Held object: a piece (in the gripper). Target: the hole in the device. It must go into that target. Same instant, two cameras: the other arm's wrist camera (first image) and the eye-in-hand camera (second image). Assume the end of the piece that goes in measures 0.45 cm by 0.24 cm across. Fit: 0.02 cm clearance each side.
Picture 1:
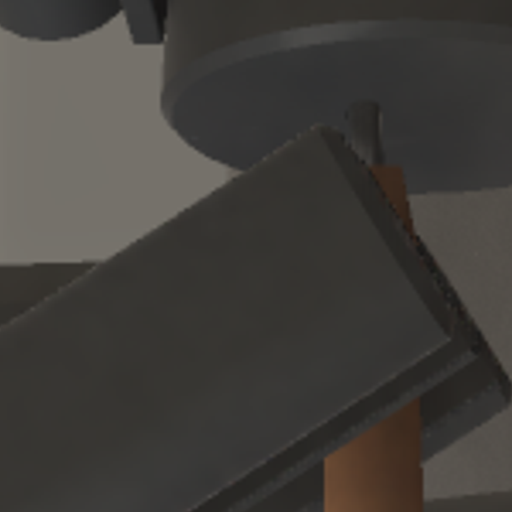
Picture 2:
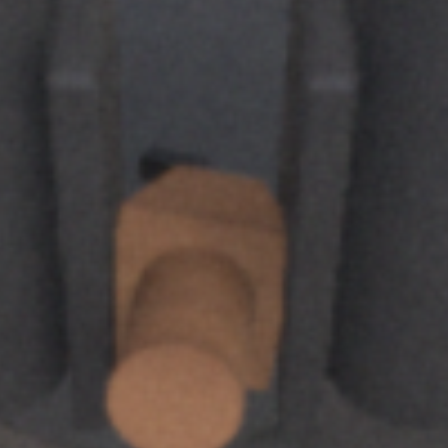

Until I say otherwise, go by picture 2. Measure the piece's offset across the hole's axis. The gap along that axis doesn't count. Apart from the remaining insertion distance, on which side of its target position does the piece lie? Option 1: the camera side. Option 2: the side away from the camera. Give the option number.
2

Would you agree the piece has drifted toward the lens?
No

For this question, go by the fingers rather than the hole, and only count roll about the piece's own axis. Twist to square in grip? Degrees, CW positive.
-9°

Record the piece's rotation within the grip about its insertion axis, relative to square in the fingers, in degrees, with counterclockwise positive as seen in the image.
-9°

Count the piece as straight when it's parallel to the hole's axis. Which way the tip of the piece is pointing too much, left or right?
It points too much to the right.

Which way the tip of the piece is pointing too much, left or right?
It points too much to the right.
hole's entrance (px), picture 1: x=364, y=118
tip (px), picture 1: x=365, y=108
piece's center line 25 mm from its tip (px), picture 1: x=372, y=456
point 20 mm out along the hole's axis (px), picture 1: x=361, y=382
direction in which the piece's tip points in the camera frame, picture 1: [-0.03, -0.93, 0.36]
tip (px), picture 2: x=219, y=183
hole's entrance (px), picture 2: x=174, y=170
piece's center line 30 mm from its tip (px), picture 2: x=178, y=384
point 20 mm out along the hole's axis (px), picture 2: x=167, y=287
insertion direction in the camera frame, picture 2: [-0.01, -0.43, 0.90]
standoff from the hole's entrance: 0.3 mm
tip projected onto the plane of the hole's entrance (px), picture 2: x=219, y=181
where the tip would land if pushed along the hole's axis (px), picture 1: x=365, y=104
